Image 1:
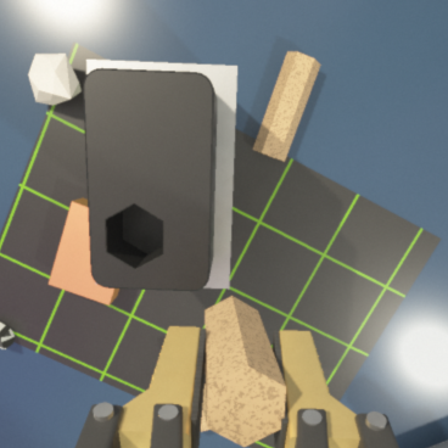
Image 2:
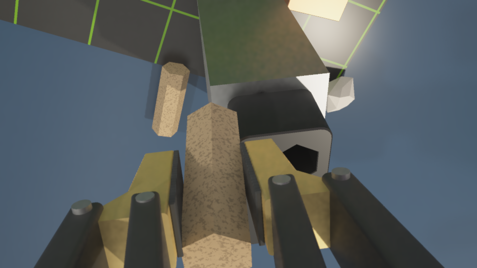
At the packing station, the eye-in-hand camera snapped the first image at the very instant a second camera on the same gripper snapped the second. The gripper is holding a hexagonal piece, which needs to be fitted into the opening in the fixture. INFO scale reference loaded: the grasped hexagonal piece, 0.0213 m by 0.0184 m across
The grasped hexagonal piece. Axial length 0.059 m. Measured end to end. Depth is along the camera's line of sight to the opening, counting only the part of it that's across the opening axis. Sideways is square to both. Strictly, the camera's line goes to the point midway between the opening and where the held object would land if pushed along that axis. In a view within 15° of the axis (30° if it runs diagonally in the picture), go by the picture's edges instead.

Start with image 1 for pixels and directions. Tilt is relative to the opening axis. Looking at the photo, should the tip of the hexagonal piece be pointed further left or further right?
It should be pointed further right.
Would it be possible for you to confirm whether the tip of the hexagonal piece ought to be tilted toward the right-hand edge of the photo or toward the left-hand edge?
It ought to be tilted toward the right-hand edge.
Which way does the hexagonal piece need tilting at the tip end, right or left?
Right
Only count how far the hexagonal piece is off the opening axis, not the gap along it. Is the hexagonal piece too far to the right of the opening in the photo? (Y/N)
Y
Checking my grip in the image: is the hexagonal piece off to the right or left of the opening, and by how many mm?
Right, 42.1 mm
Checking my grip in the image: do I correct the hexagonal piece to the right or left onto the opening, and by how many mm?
Left, 42.1 mm
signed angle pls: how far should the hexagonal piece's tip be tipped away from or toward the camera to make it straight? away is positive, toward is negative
-2°
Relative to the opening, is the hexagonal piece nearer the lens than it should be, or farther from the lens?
Farther
